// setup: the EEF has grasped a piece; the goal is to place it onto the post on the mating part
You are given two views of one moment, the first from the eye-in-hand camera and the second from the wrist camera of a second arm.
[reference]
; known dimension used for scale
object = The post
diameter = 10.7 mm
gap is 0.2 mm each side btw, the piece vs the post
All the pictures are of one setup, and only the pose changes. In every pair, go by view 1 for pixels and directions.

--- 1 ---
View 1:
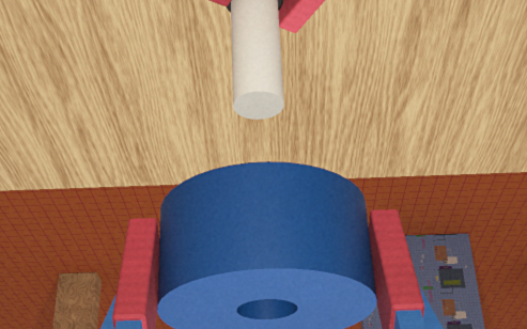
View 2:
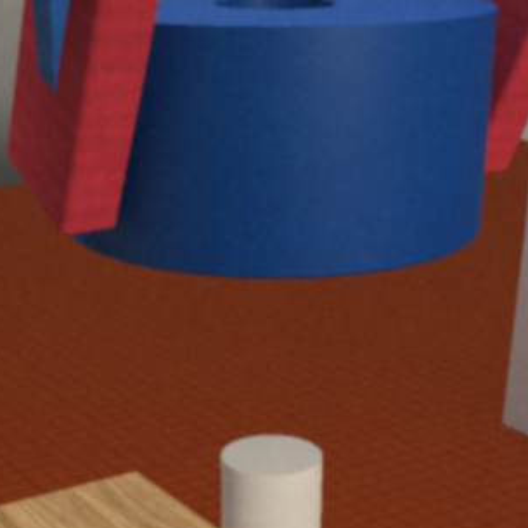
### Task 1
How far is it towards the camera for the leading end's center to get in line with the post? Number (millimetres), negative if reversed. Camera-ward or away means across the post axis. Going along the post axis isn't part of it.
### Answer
0.0

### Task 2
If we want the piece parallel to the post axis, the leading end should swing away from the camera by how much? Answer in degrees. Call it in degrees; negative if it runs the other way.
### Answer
0
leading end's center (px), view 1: (263, 211)
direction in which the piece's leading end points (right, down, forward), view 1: [-0.03, -0.86, 0.51]

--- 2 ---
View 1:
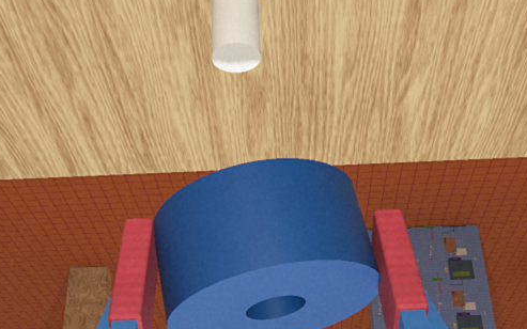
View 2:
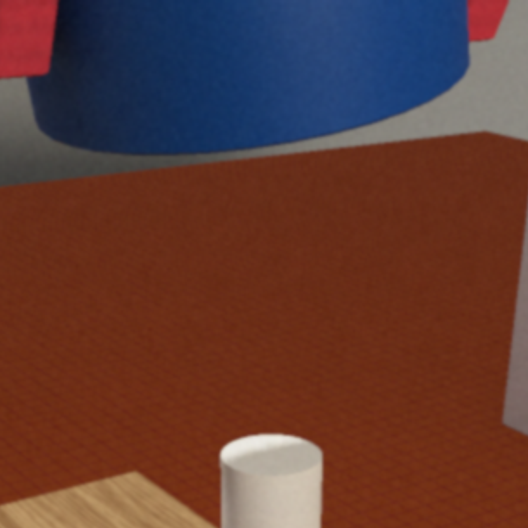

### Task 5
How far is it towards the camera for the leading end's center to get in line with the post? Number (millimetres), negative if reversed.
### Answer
-0.3

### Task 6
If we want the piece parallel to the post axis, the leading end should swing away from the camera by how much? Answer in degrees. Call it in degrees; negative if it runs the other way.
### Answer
-1
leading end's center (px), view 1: (254, 211)
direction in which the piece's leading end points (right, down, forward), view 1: [-0.20, -0.84, 0.51]

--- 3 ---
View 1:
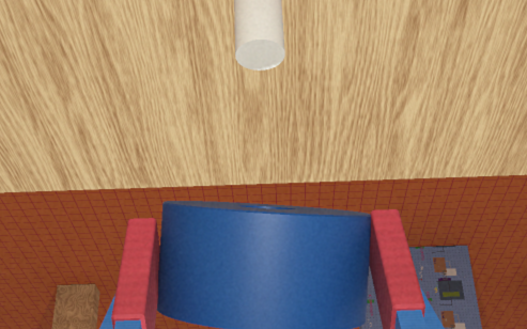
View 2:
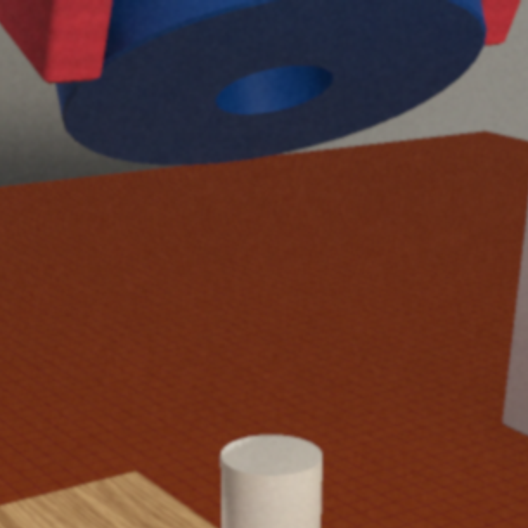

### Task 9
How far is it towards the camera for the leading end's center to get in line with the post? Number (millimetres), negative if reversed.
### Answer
-0.1

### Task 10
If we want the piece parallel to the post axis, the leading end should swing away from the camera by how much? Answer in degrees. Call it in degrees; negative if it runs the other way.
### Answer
+29
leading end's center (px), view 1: (267, 207)
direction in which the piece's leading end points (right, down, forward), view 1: [0.06, -1.00, 0.04]

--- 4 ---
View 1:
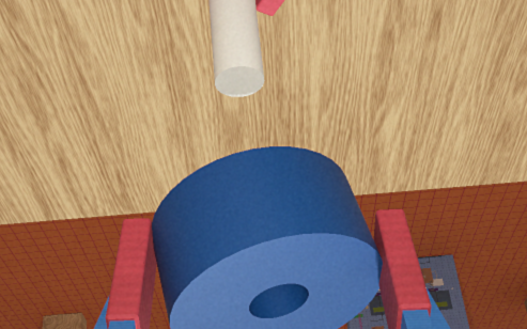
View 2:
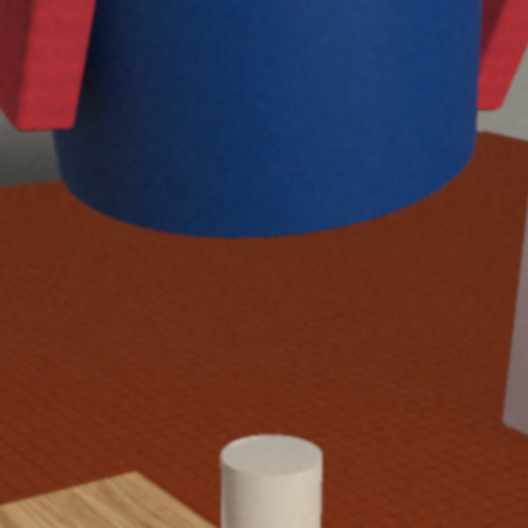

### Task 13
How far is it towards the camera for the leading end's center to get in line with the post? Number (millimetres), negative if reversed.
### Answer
+1.5

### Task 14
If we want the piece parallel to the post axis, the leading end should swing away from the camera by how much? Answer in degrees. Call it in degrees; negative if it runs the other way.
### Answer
-8
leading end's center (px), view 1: (251, 215)
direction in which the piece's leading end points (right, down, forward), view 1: [-0.25, -0.72, 0.64]

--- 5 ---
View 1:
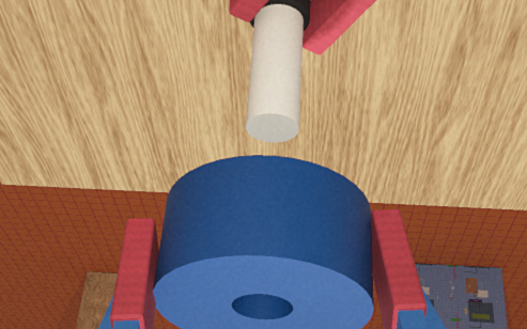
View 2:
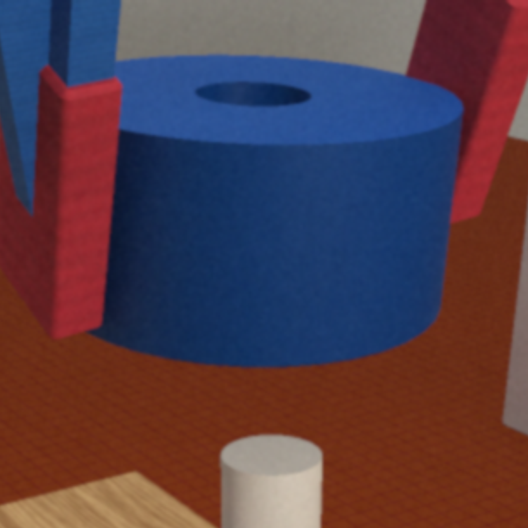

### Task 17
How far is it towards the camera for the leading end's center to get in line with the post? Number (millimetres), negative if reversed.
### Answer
+4.8

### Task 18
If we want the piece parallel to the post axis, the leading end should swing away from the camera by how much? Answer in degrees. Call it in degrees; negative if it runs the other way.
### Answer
-4
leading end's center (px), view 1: (268, 212)
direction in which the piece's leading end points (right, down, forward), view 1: [0.06, -0.81, 0.58]
